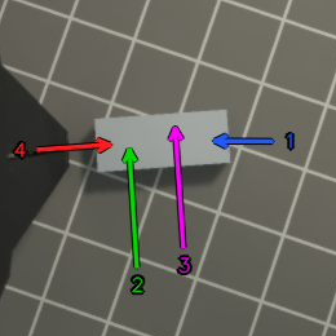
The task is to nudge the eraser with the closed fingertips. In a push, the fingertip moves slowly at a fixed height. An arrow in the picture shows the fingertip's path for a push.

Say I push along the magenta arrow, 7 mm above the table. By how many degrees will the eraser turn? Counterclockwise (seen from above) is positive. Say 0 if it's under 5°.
26
